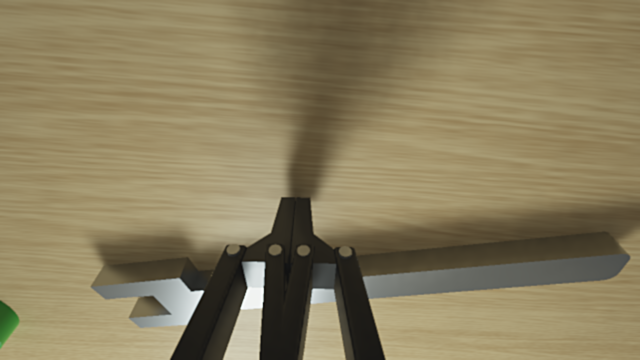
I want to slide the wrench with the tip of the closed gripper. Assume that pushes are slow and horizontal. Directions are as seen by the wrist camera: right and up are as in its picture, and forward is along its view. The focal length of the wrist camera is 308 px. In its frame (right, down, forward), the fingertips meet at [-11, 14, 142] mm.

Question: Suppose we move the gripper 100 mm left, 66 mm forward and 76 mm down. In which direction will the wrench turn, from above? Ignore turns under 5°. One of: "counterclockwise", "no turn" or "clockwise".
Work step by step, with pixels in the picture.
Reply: The push goes from [296, 210] to [155, 313].
In the picture, it goes mostly left.
The center of mass is at [322, 281].
The push's line passes above the center of mass.
Pushing left, above the center of mass, turns it counterclockwise.
Answer: counterclockwise

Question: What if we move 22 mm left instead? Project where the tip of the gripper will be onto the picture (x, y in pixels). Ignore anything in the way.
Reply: [249, 210]

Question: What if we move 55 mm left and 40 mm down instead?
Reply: [176, 297]

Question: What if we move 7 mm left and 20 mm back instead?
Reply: [274, 215]

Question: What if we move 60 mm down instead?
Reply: [296, 341]

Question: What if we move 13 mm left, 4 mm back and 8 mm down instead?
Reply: [266, 228]
